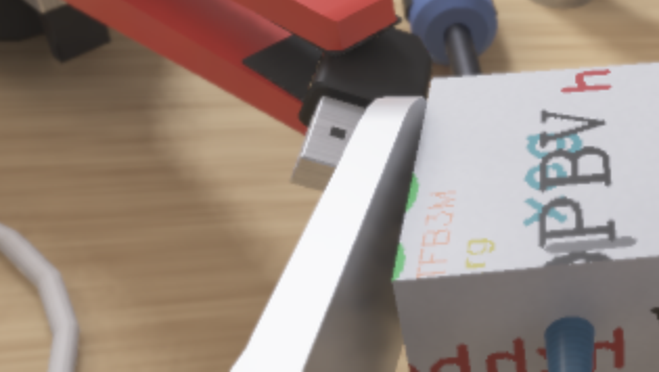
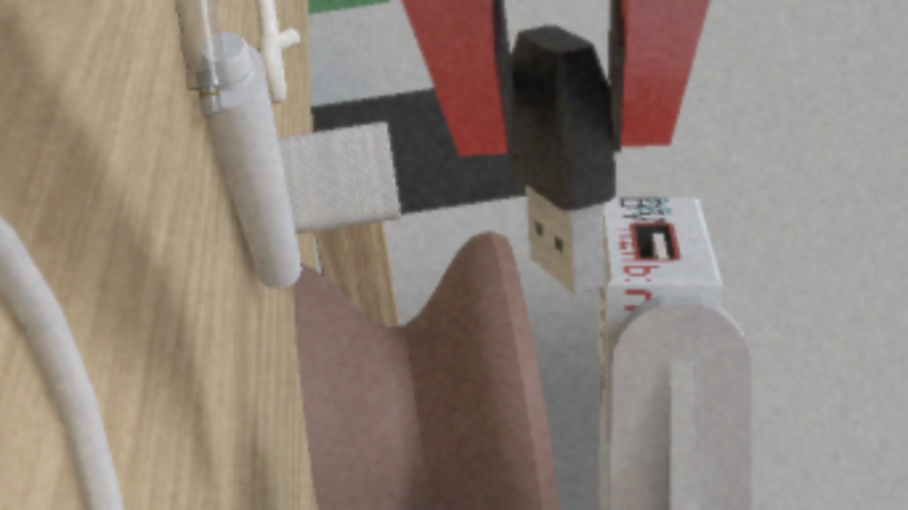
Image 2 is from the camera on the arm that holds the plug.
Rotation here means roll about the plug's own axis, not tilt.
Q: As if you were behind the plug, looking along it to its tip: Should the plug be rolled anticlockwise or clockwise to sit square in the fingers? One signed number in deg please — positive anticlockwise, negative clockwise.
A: -27.7
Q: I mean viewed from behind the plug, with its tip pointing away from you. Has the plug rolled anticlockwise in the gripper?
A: yes
